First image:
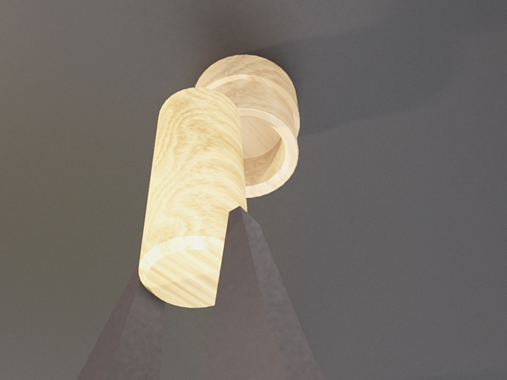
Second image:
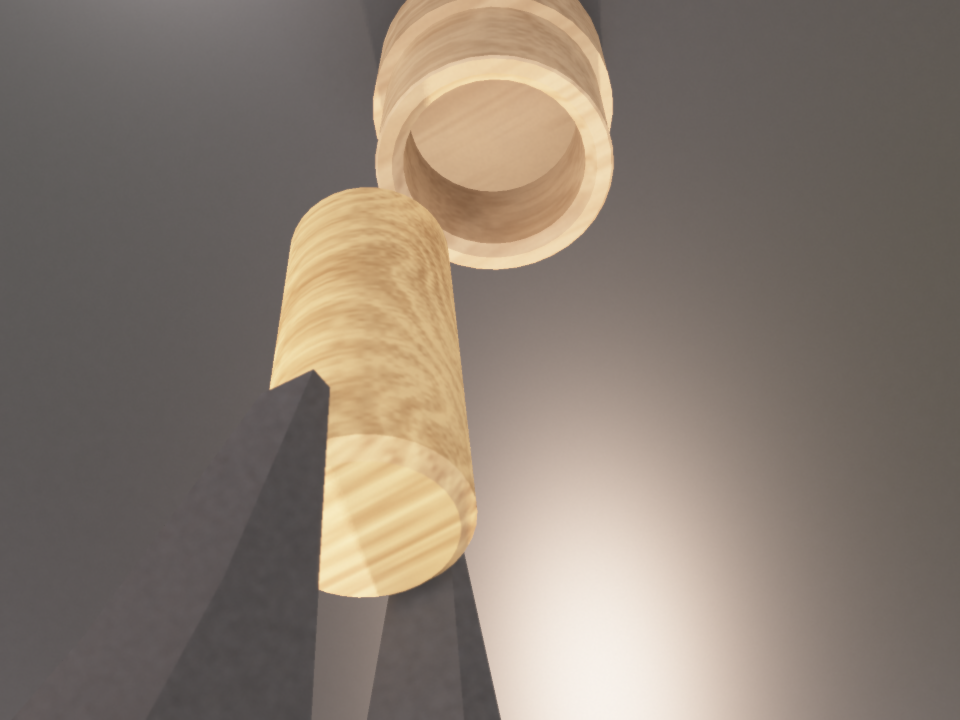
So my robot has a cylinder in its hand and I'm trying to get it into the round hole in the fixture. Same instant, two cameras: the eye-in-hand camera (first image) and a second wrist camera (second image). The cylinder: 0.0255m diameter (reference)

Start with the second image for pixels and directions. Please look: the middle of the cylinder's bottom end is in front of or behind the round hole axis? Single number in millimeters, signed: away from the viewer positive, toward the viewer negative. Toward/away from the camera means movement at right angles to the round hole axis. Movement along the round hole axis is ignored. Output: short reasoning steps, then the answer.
The second image: tip at (370, 253), round hole at (494, 171)
The first image: tip at (199, 119), round hole at (243, 156)
Let g be the gap along the axis, d the offset away from the second image's camera, and s the offset to the right in the second image
s ≈ -19.1 mm
In the second image it looks 12.4 mm out along the axis: 0.47 g + 0.87 d + 0.11 s = 12.4
In the first image it looks -11.5 mm out along the axis: 0.58 g + 0.04 d + 0.82 s = -11.5
Solving: g = 6.3 mm, d = 13.3 mm
Final answer: +13.3

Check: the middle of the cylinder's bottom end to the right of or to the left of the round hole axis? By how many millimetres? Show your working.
Tip at (370, 253), round hole at (494, 171)
Gap along the axis ≈ 6.2 mm
Pushed straight in, it lands at (373, 232)
Its miss has a component of 116.9 px to the left
Scale that way ≈ 6.11 px/mm
Offset = 116.9 / 6.11 = 19.1 mm
Final answer: 19.1 mm left

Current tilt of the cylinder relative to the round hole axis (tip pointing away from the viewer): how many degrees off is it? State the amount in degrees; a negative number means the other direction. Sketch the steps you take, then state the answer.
If it were straight, the cylinder would be seen about 33° from end-on
It's seen about 30° from end-on
Its tail end leans 33 - 30 = 3° toward the viewer, so its tip points away from the viewer
Final answer: +3
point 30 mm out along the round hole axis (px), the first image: (242, 213)
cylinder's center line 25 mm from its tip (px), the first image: (198, 170)
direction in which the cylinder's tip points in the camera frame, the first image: [-0.06, -0.68, 0.73]
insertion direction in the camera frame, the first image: [0.00, -0.63, 0.78]
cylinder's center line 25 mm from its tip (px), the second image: (368, 340)
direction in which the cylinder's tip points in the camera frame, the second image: [-0.08, -0.59, 0.81]
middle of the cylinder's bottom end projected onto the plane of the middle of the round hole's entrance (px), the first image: (201, 109)

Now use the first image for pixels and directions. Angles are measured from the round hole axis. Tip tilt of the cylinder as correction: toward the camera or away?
As correction, the tip should be tilted 4° away from the camera.

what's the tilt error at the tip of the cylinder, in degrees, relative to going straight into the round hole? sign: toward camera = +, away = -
+4°
